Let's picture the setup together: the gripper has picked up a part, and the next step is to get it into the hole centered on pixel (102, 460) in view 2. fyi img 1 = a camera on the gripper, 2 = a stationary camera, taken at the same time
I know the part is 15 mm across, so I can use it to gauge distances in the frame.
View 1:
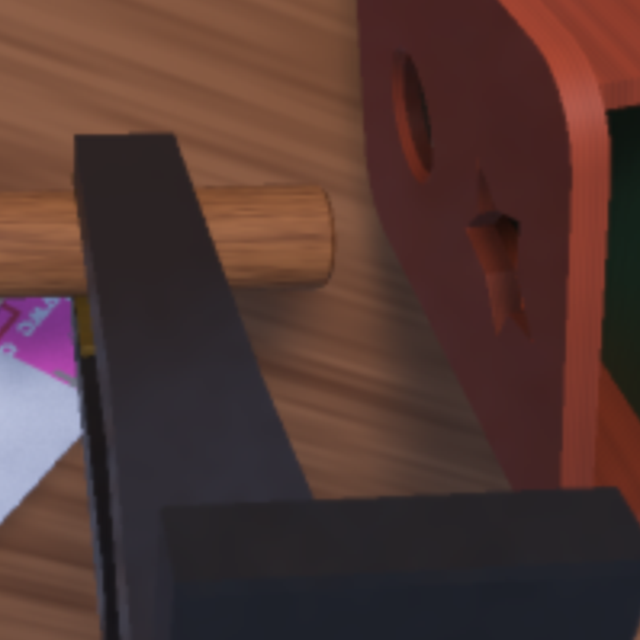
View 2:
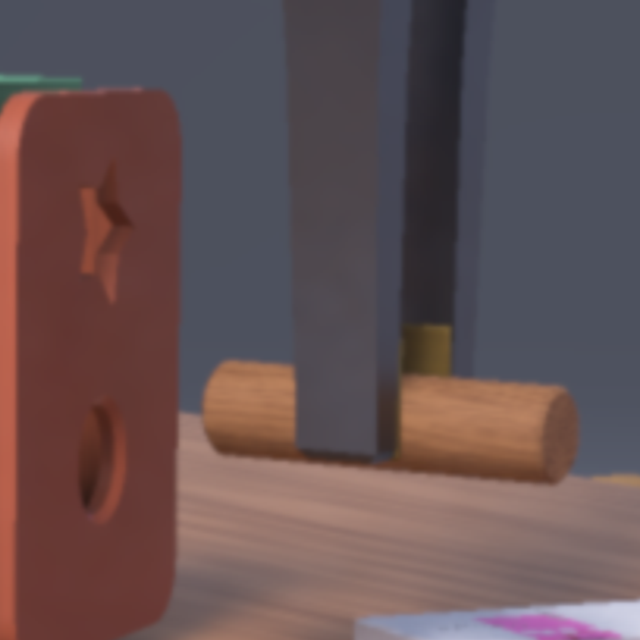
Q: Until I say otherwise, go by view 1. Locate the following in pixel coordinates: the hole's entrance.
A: (411, 115)

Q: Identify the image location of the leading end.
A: (323, 235)

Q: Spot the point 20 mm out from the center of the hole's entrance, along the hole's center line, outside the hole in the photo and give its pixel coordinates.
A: (271, 140)

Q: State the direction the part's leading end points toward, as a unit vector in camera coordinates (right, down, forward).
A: [1.00, -0.03, 0.07]

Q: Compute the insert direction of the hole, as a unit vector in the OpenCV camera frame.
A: [0.98, -0.18, -0.02]

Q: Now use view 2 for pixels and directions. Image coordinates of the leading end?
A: (223, 408)

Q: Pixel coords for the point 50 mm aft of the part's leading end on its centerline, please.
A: (509, 432)

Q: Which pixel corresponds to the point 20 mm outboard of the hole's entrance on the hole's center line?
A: (224, 467)

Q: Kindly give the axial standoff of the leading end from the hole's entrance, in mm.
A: 15 mm

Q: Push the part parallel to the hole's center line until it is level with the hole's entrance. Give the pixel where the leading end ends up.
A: (132, 402)

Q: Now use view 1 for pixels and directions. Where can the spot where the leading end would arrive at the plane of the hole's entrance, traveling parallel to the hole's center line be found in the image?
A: (429, 216)

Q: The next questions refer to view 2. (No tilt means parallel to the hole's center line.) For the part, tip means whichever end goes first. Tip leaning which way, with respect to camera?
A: Away from the camera.

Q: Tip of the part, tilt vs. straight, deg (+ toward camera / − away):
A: -10.0°

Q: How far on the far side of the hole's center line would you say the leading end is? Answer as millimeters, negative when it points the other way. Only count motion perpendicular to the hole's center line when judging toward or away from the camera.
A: +11

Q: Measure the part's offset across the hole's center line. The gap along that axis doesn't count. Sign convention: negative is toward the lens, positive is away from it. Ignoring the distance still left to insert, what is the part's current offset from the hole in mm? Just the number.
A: 11

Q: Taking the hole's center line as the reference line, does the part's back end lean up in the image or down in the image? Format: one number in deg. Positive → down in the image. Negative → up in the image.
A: +1.3
